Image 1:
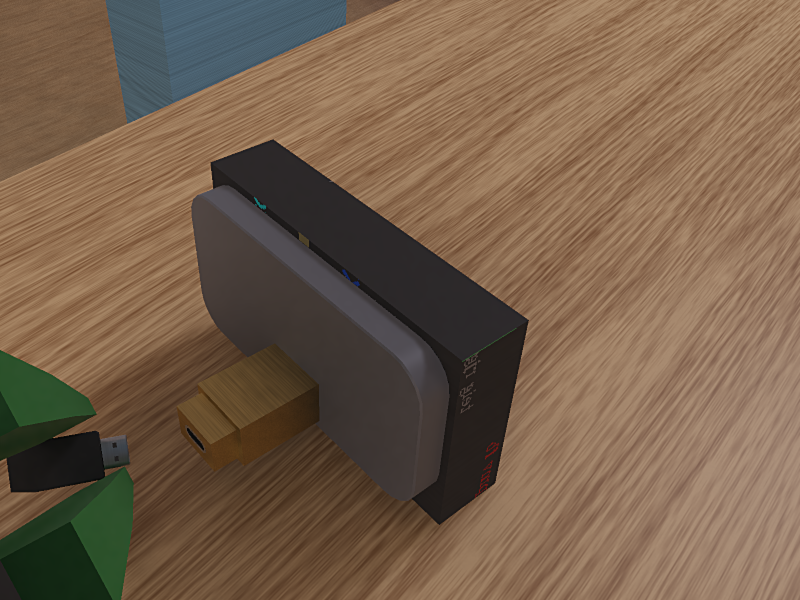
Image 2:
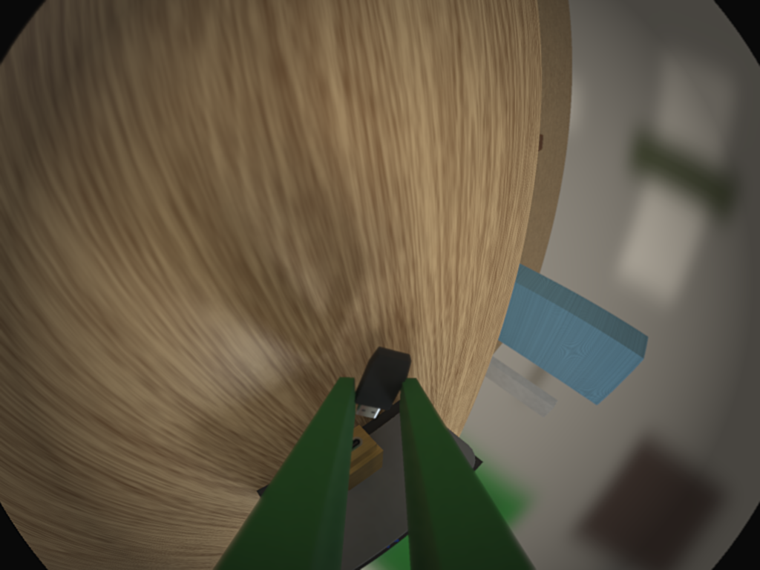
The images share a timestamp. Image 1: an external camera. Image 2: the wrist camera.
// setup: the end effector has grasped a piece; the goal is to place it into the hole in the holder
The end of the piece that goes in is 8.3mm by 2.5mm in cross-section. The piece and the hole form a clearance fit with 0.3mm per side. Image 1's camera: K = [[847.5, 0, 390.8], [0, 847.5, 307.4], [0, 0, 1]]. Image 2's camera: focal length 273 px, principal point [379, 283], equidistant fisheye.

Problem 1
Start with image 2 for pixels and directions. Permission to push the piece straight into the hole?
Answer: Not yet. Swing the piece's back end 21° to the left and 11° toward the viewer, pivoting on its tip. Twist it 41° anticlockwise, as seen from its back end. Shift the piece 7.1 mm to the left and 6.2 mm toward the viewer. Then guide it straight in.
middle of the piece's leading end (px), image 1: [128, 449]
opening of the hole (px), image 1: [195, 438]
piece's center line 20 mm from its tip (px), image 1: [50, 464]
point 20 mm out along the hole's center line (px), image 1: [128, 476]
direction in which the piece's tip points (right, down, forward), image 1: [0.95, -0.14, 0.28]
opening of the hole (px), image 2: [351, 445]
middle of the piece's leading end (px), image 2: [365, 414]
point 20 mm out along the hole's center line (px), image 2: [346, 425]
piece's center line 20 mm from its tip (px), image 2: [384, 377]
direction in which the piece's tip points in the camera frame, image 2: [-0.33, 0.88, 0.34]
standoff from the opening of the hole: 15.4 mm
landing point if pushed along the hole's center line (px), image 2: [366, 430]
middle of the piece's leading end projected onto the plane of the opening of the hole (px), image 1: [178, 422]
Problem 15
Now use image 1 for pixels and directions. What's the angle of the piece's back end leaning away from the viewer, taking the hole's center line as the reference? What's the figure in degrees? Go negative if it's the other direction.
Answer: 14
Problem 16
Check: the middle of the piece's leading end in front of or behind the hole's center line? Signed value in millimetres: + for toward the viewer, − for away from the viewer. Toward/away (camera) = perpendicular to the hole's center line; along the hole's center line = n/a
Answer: -7.1
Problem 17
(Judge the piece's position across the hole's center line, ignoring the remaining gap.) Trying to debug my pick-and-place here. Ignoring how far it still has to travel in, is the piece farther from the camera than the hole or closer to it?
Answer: Farther
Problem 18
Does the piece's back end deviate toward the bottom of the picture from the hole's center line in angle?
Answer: no
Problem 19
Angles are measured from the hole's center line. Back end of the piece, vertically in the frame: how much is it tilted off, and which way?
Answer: 19°, up
